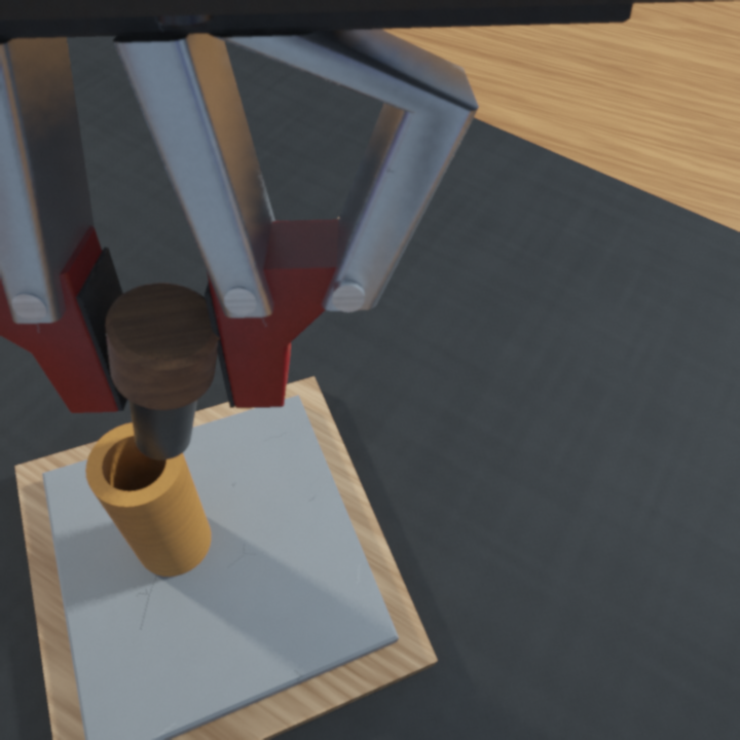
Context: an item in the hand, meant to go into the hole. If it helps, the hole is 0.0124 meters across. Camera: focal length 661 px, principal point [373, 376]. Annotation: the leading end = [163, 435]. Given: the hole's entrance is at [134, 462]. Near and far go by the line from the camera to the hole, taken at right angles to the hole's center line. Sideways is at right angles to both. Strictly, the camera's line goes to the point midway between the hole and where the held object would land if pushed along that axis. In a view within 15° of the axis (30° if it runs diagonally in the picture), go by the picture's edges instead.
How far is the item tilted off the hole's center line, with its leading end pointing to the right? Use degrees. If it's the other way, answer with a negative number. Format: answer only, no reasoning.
-9
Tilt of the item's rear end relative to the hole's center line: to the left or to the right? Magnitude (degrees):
right, 9°
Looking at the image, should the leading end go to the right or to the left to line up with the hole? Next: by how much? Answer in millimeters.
left, 6.9 mm
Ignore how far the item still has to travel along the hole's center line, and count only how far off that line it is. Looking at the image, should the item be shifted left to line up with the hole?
Yes
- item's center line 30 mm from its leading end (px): [164, 345]
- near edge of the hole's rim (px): [145, 487]
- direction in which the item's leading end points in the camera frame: [-0.26, 0.54, 0.80]
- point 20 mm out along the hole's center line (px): [108, 411]
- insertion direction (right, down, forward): [-0.07, 0.55, 0.83]
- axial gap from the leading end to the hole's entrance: 6.4 mm
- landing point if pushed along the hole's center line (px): [169, 450]
